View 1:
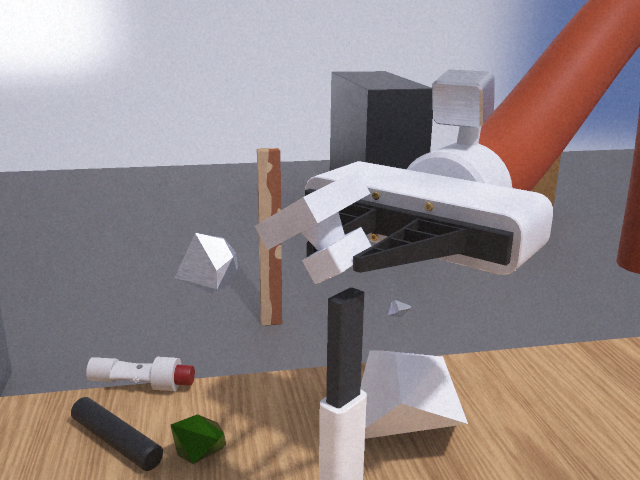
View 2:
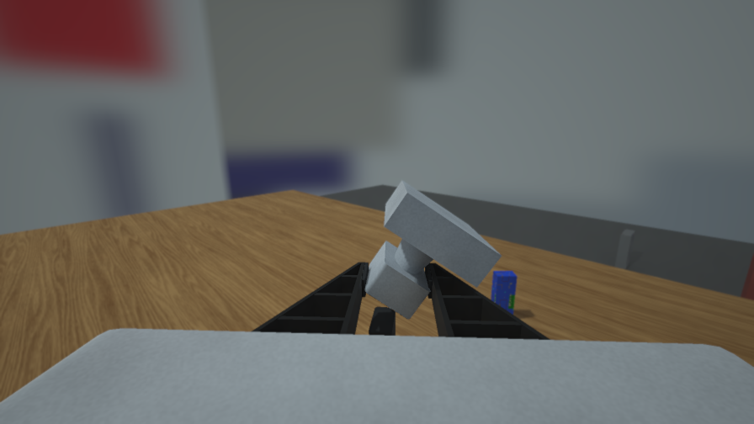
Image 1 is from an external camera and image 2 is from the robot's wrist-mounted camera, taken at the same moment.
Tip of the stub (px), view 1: (346, 295)
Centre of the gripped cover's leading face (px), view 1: (344, 267)
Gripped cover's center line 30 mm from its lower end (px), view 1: (316, 214)
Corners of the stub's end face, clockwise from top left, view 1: (326, 299), (351, 286), (365, 292), (341, 304)
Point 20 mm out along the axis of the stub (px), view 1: (347, 258)
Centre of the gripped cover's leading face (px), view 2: (387, 289)
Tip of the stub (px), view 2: (382, 319)
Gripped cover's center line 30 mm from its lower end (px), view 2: (429, 231)
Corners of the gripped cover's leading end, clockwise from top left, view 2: (369, 263), (405, 287), (409, 321), (363, 292)
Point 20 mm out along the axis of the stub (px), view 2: (382, 276)
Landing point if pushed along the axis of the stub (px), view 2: (387, 320)
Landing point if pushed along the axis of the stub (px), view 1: (344, 293)
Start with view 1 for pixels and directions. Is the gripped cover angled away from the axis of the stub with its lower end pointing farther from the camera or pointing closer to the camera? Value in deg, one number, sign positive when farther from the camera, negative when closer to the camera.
-17.0
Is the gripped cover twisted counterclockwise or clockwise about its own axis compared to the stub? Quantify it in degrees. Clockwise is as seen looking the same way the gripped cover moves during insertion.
Counterclockwise, 4.7°
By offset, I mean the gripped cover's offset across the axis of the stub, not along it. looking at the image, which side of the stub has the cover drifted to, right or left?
left
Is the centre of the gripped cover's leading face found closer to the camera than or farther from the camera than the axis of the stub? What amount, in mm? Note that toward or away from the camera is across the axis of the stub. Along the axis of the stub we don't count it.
Farther, 2 mm
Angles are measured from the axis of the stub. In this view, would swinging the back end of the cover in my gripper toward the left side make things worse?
Yes
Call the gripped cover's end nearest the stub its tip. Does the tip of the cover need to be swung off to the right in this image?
No.
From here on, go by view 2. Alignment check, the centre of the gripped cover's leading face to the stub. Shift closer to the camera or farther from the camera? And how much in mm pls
Farther, 1 mm
